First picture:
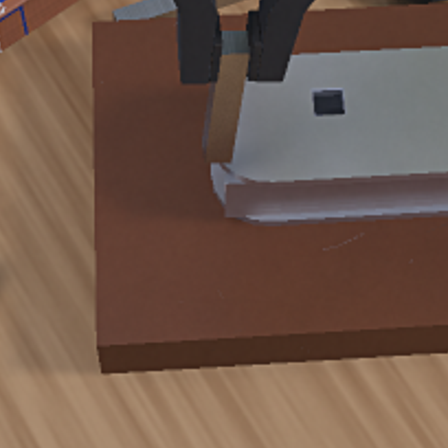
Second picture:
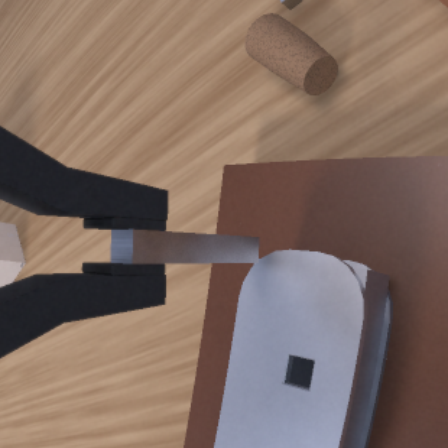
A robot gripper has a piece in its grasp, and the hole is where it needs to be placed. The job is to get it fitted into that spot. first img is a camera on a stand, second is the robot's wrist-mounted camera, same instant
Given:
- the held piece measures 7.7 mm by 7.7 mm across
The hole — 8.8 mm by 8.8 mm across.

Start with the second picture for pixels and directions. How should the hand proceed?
Swing the piece's rear end 6° toward the top of the picture, pivoting on its leading end. Twist it 3° clockwise, as seen from its rear end. Shift the piece 35.8 mm toward the bottom of the picture and 16.3 mm nearer to the camera. Then slide it straight in.
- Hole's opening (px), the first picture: (328, 101)
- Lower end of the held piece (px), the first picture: (216, 152)
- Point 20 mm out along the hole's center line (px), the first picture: (331, 62)
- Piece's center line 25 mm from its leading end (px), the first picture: (224, 100)
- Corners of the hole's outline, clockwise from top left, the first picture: (312, 90), (341, 88), (344, 113), (314, 115)
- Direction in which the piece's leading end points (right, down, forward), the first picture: [-0.11, 0.57, 0.81]
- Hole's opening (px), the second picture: (298, 372)
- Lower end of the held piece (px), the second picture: (248, 249)
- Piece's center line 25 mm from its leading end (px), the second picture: (195, 248)
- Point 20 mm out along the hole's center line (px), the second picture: (261, 377)
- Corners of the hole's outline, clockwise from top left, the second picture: (288, 354), (313, 360), (308, 390), (283, 383)
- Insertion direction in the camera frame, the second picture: [0.76, 0.11, 0.64]
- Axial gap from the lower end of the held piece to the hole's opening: 7.1 mm
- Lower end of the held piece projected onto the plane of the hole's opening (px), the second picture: (261, 252)
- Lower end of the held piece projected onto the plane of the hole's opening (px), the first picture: (217, 165)

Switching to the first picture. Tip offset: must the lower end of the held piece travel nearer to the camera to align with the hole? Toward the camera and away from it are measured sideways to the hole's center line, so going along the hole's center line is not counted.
No

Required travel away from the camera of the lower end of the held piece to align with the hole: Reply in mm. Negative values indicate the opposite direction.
22.6

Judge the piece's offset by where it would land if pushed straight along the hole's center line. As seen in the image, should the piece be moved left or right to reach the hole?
Right

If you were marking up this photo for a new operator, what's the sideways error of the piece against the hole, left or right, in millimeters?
Left, 32.1 mm
